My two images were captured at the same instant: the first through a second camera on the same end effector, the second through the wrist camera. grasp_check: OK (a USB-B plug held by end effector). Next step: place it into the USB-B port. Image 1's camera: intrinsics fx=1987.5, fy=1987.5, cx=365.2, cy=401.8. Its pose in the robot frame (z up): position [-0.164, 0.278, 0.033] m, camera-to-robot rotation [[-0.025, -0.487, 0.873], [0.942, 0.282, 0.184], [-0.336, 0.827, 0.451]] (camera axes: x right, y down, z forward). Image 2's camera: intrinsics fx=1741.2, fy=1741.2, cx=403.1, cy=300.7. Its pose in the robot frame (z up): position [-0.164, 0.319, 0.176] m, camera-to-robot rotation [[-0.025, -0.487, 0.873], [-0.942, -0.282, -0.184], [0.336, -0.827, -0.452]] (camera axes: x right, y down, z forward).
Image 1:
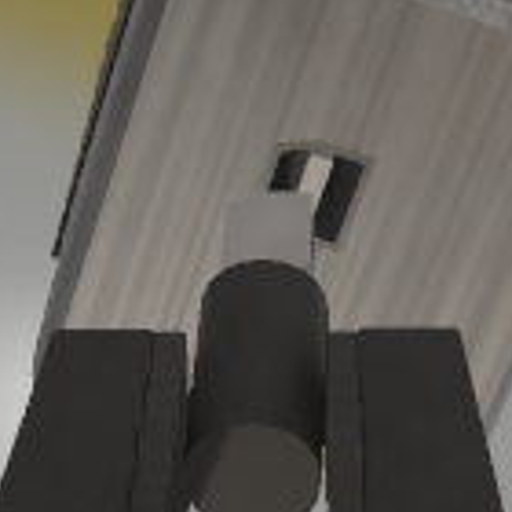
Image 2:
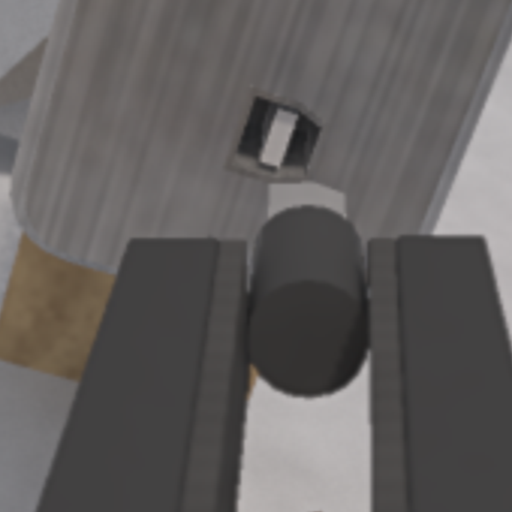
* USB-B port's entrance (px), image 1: [310, 192]
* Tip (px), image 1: [271, 229]
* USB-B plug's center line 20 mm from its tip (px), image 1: [260, 371]
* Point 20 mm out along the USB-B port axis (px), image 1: [311, 286]
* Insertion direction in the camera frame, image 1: [-0.03, -0.49, 0.87]
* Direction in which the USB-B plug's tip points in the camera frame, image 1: [0.00, -0.62, 0.78]
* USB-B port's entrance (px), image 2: [278, 141]
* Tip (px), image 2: [308, 220]
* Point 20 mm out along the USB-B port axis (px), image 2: [270, 225]
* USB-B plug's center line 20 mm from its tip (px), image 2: [308, 287]
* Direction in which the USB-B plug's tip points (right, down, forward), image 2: [-0.05, -0.34, 0.94]
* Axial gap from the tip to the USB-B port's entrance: 13.9 mm
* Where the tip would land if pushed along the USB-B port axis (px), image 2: [311, 162]
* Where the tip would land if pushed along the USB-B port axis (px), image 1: [273, 167]

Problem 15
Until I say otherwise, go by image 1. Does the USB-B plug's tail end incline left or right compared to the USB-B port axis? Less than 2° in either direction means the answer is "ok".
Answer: ok

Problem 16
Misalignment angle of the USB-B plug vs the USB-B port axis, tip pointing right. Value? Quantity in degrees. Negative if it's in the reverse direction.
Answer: +1

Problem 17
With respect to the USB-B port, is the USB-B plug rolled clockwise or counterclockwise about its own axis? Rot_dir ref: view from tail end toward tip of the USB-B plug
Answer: Counterclockwise

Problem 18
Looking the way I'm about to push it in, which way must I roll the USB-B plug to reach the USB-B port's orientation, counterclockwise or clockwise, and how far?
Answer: Clockwise, 19°.

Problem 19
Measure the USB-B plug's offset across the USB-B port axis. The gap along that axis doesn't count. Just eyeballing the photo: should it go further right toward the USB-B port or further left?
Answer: It should go further right.

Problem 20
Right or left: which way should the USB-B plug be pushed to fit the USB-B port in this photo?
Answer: It should be pushed to the right.

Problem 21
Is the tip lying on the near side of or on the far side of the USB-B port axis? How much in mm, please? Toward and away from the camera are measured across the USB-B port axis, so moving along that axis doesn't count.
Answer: 2.4 mm to the near side

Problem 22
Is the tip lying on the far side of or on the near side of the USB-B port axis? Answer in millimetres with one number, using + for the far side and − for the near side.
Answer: -2.4

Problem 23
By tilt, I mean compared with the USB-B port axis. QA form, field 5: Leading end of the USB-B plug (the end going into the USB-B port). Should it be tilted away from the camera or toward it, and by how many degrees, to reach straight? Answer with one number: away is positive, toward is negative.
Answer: 9°

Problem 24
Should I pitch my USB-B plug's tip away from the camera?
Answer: Yes.

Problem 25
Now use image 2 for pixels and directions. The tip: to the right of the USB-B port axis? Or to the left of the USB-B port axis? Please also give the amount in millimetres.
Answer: 3.6 mm right

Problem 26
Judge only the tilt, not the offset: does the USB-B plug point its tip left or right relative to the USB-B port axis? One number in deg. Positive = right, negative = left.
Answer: -1

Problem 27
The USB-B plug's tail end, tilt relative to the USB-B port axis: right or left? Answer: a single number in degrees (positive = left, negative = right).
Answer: -1
